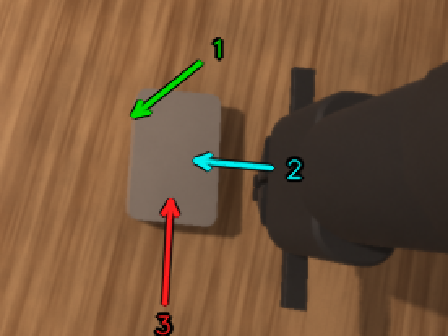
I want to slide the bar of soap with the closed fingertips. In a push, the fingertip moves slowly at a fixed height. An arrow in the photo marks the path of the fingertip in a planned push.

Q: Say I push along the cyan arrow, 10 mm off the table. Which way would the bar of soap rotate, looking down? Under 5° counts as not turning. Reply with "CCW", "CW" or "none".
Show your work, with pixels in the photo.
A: The push goes from (271, 167) to (196, 160).
In the photo, it goes mostly left.
The center of mass is at (172, 157).
The push's line passes through the center of mass.
Pushing left, through the center of mass, slides it with almost no turn.
Answer: none
